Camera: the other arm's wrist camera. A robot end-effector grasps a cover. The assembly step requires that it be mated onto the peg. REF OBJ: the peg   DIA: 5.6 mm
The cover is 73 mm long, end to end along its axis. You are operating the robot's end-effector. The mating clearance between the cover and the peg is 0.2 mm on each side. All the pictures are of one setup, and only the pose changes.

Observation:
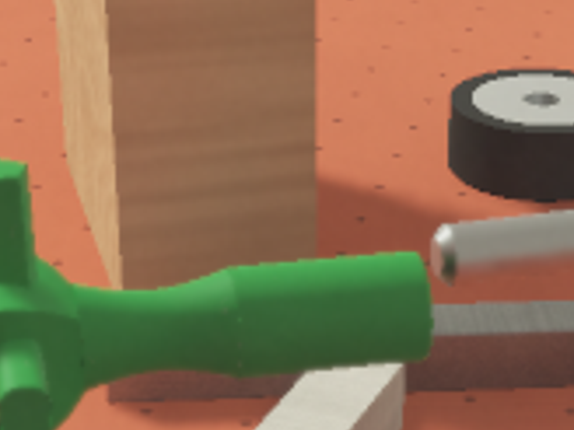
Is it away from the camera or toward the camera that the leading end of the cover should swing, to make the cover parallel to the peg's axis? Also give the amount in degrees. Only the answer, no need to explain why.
Away, 4 deg

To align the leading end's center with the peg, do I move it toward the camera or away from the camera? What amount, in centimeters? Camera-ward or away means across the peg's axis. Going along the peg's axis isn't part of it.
Away, 0.18 cm

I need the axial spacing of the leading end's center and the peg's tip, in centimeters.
0.25 cm

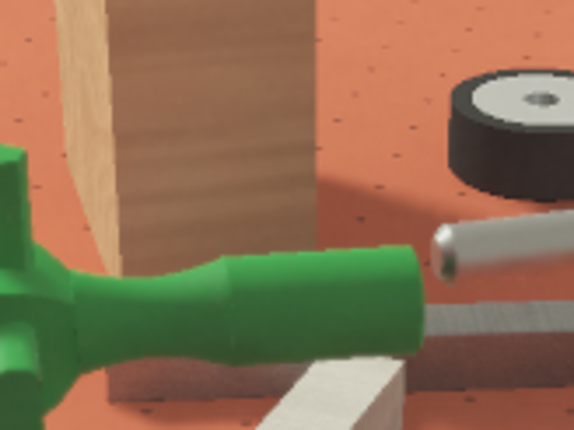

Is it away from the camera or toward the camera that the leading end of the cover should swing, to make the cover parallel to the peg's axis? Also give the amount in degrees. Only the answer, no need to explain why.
Away, 5 deg

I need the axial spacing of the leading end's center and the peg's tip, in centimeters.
0.26 cm

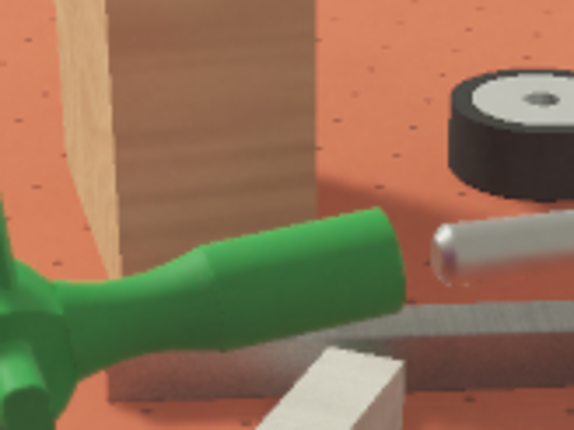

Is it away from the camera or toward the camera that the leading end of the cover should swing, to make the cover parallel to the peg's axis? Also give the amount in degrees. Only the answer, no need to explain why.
Away, 2 deg

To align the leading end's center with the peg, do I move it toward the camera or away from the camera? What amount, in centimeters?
Toward, 0.37 cm

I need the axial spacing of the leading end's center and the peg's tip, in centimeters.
0.33 cm
